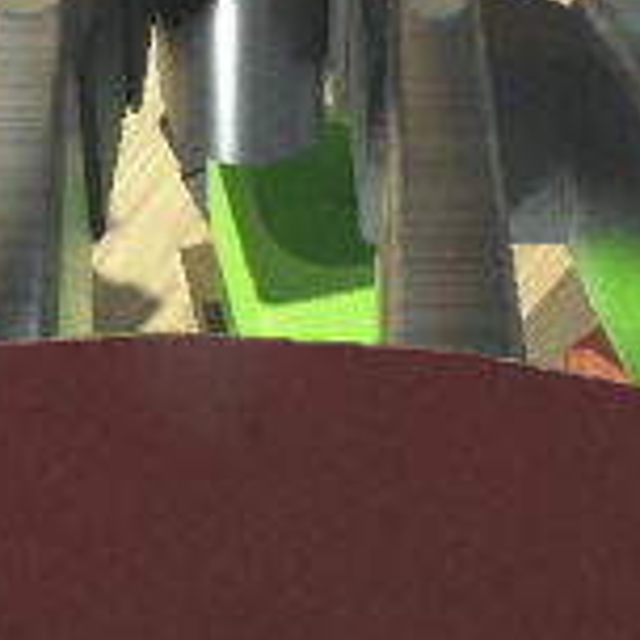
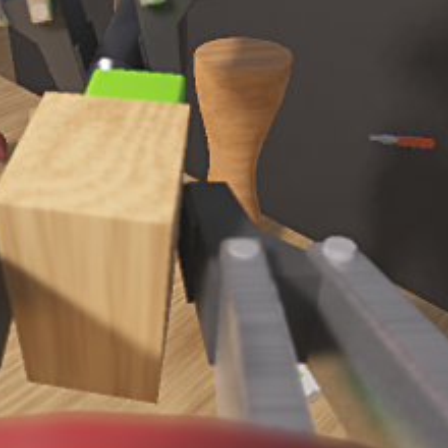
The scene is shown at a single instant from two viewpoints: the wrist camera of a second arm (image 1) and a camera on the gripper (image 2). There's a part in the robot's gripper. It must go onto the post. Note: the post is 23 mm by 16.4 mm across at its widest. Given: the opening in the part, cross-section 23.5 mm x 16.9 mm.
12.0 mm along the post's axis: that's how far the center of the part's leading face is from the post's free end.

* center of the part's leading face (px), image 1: (328, 188)
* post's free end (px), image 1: (239, 105)
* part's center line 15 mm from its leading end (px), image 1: (327, 286)
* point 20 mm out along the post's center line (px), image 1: (240, 243)
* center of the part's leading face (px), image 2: (138, 121)
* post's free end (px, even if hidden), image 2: (111, 99)
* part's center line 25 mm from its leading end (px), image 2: (122, 182)
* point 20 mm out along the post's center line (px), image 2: (96, 141)
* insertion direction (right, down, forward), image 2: [0.20, -0.65, 0.73]
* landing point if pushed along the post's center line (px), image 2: (145, 96)
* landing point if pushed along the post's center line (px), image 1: (332, 103)
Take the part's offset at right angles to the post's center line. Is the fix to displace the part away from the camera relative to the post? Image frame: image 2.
Yes
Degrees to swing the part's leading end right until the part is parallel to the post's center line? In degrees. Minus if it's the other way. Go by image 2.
1
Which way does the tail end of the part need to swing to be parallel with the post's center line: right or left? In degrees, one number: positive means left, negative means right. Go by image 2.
1
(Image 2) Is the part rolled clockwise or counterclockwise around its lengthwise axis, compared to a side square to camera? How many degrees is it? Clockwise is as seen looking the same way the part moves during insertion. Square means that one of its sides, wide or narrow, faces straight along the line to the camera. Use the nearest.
12° counterclockwise
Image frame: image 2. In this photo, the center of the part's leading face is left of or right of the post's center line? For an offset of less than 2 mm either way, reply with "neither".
right
